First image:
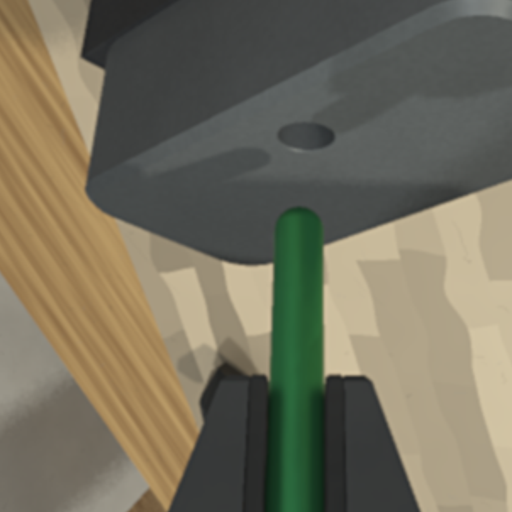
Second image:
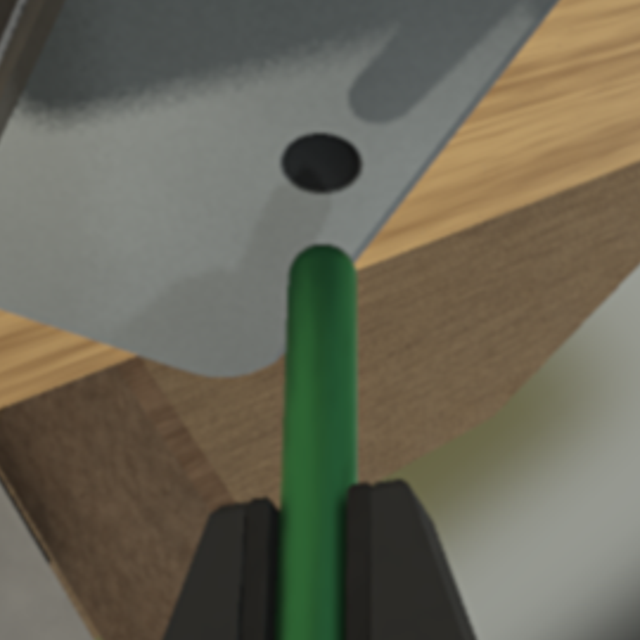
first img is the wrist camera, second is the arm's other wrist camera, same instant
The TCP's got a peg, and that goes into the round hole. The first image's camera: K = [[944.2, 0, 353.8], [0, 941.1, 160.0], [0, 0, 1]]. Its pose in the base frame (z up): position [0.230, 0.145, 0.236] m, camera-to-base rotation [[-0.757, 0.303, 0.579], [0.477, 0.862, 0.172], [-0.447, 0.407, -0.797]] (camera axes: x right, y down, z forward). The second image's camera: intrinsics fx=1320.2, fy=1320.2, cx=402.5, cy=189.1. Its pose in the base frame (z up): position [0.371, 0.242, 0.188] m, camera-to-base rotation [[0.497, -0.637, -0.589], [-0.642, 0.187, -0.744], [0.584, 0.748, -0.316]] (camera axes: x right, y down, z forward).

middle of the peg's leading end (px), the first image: [299, 210]
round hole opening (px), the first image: [306, 137]
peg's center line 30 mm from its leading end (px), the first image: [295, 465]
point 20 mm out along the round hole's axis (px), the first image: [299, 291]
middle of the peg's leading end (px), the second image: [323, 250]
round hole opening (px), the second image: [321, 164]
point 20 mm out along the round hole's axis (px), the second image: [311, 339]
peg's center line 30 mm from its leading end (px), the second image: [317, 609]
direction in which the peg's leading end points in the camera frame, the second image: [-0.02, -0.79, 0.61]
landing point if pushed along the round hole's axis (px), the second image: [327, 166]
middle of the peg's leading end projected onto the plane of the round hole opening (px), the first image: [302, 135]
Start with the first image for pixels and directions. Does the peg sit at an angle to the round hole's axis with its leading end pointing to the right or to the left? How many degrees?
left, 1 deg
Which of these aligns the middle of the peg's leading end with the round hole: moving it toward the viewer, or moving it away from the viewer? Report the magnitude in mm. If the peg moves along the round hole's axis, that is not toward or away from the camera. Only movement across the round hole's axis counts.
away, 0.4 mm
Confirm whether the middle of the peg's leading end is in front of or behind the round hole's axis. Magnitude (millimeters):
in front, 0.4 mm
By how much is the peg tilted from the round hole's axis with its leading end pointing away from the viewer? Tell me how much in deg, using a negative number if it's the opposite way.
9
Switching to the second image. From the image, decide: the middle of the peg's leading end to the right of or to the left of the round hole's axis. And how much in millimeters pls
right, 0.5 mm
